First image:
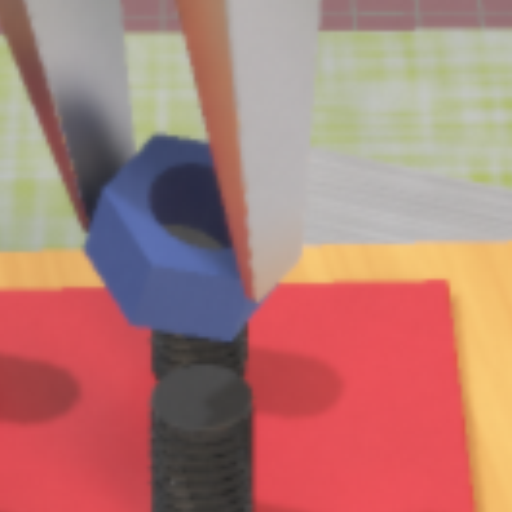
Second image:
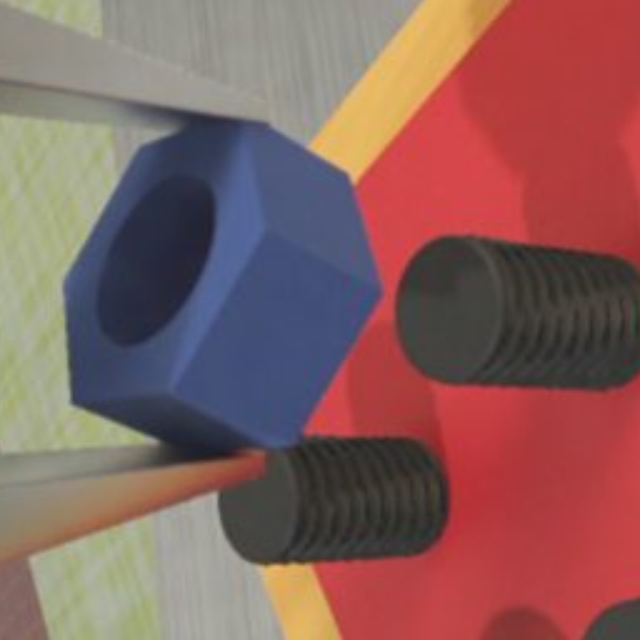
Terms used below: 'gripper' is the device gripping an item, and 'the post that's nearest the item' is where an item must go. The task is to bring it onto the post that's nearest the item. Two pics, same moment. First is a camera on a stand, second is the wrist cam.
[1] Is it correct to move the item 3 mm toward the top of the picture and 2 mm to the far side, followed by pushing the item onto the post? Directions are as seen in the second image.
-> Not yet. Swing the item's tail end 18 deg toward the bottom of the picture, pivoting on its leading end. Then make that move, and push it straight on.
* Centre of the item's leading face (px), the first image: [181, 267]
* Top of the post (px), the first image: [201, 395]
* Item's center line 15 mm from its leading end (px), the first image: [201, 213]
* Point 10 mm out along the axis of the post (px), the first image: [201, 353]
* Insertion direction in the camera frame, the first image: [-0.02, 0.86, 0.51]
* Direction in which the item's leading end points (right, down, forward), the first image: [-0.28, 0.73, 0.63]
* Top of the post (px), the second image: [443, 308]
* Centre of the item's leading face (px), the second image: [269, 315]
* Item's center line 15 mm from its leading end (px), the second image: [168, 265]
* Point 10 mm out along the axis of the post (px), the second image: [386, 302]
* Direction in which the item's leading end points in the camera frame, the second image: [0.77, 0.38, 0.51]
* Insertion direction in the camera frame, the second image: [0.82, 0.08, 0.56]
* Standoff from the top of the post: 30 mm
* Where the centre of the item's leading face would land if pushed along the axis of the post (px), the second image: [454, 330]
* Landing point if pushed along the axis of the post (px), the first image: [182, 395]
